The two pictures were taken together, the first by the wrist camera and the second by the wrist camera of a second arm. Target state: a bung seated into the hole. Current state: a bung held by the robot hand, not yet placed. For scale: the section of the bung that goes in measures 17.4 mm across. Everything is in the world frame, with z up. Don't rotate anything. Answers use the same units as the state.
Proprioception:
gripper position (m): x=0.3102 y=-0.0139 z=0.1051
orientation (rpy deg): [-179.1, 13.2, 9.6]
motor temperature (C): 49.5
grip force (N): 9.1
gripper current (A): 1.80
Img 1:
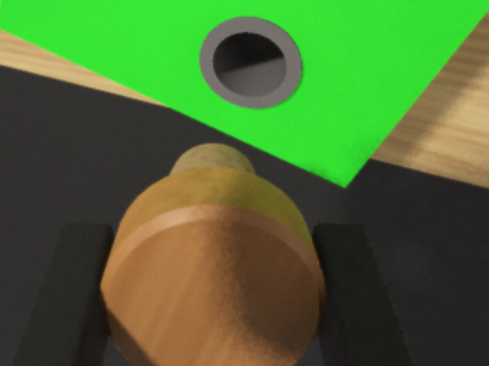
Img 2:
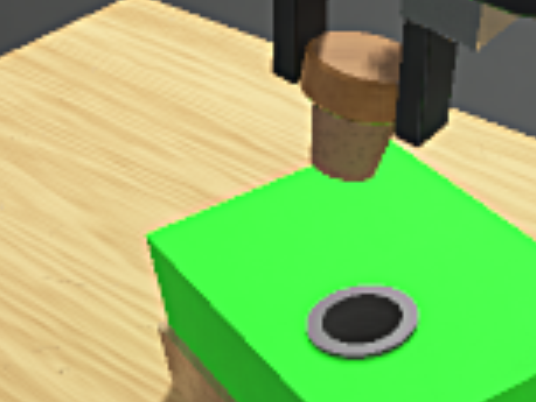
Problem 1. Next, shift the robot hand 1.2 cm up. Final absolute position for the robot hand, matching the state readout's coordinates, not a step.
x=0.3102 y=-0.0139 z=0.1171
